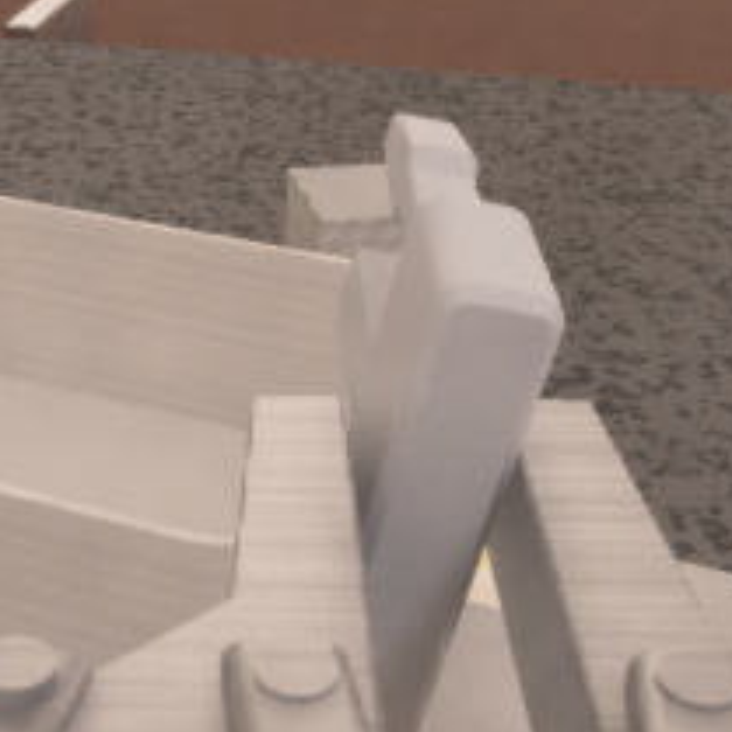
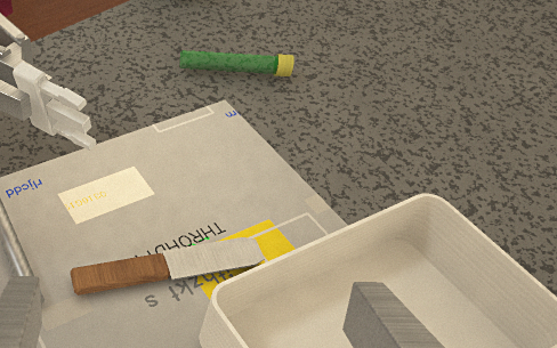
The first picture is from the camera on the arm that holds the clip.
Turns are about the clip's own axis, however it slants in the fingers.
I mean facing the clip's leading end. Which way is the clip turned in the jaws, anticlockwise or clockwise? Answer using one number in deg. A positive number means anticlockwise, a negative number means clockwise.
12
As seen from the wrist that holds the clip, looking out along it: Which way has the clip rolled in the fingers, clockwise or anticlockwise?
Clockwise
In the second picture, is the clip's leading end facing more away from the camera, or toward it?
Toward
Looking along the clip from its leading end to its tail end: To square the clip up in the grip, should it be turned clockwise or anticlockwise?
Clockwise
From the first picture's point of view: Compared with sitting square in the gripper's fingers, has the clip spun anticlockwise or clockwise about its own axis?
Clockwise
